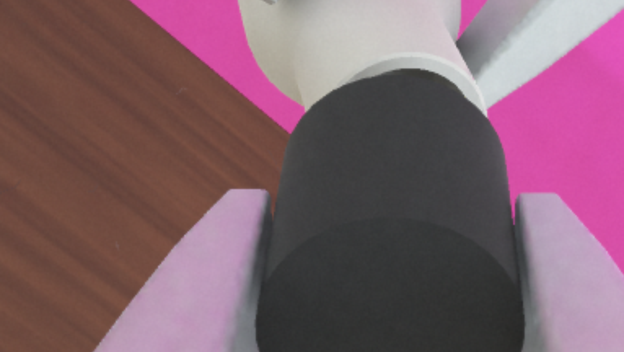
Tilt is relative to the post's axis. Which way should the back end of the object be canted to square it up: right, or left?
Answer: It should be canted right.
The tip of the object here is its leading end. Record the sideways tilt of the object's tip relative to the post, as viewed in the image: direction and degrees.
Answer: Right, 11°
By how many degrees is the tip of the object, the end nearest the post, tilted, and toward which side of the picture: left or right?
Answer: 11° to the right
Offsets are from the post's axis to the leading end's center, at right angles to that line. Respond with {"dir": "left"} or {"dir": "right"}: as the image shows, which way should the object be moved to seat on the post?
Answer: {"dir": "right"}
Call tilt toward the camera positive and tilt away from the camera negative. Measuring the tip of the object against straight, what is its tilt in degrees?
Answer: -4°
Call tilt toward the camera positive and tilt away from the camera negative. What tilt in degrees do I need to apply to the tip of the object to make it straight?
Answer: +4°
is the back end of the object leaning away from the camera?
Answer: no
